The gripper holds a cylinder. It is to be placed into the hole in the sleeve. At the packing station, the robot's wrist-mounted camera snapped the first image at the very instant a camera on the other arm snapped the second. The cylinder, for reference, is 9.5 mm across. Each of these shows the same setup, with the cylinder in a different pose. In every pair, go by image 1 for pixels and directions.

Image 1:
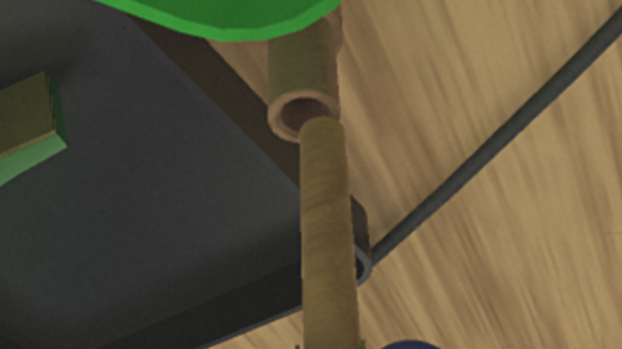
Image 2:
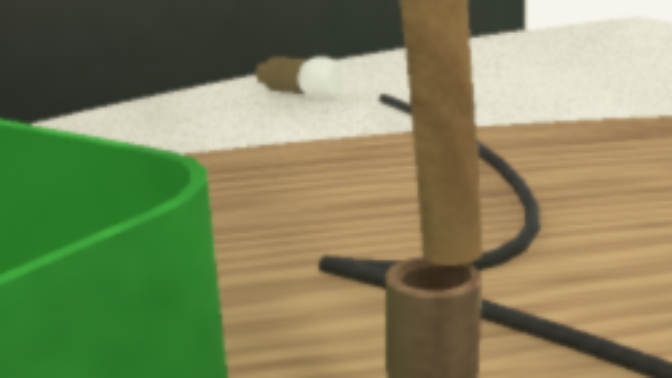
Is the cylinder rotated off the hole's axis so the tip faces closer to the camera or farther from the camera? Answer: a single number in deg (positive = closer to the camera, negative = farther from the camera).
-4
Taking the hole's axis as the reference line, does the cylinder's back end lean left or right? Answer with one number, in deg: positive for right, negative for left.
0

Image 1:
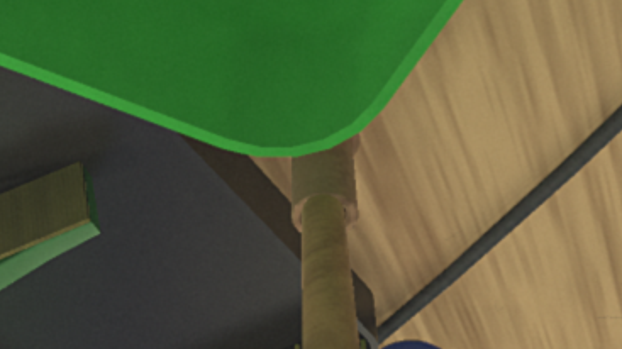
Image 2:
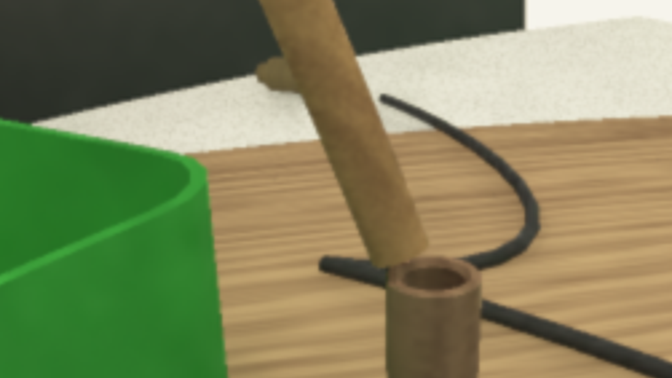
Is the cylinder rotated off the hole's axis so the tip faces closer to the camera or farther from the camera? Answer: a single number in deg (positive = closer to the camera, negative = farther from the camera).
-20

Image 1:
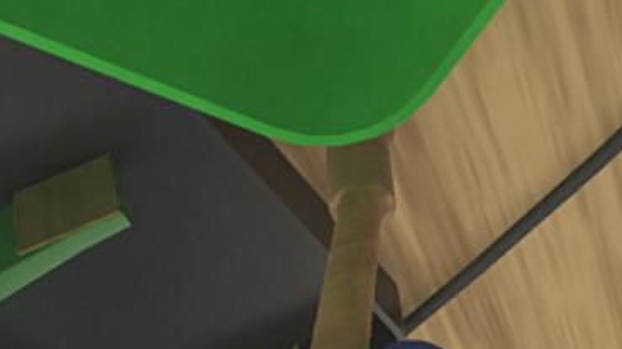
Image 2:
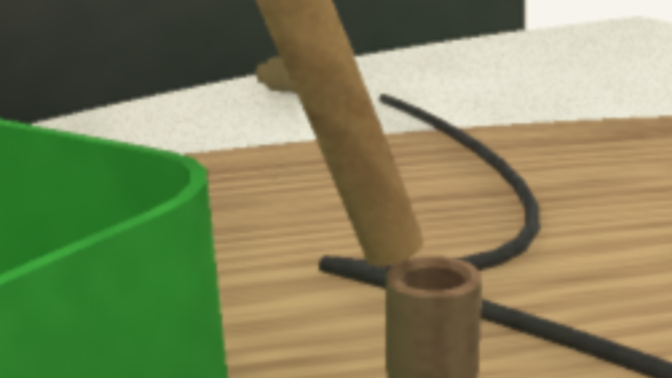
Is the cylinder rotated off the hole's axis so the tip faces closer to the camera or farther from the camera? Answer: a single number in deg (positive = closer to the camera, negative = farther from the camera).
-18
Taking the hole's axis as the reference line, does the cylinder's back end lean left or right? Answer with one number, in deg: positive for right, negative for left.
-6
